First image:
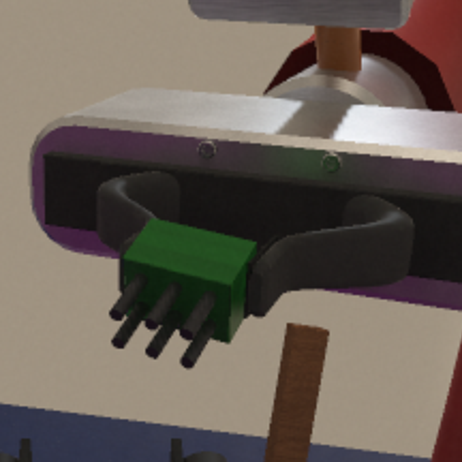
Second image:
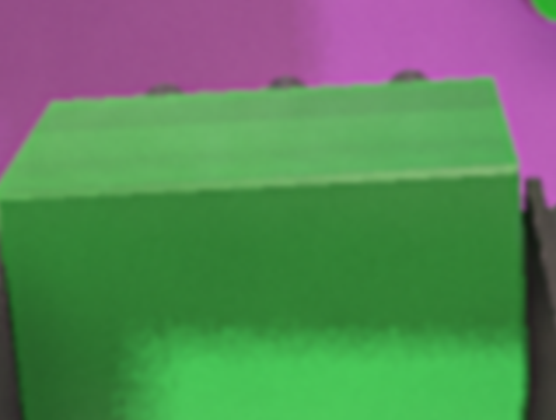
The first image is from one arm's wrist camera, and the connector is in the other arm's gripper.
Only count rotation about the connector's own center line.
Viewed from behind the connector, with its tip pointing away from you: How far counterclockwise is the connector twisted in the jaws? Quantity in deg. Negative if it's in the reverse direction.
+4
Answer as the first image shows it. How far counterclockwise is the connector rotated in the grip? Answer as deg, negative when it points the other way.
-4
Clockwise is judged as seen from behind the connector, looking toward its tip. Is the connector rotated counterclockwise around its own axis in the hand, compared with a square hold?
Yes
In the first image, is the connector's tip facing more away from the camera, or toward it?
Toward
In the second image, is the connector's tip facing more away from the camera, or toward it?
Away
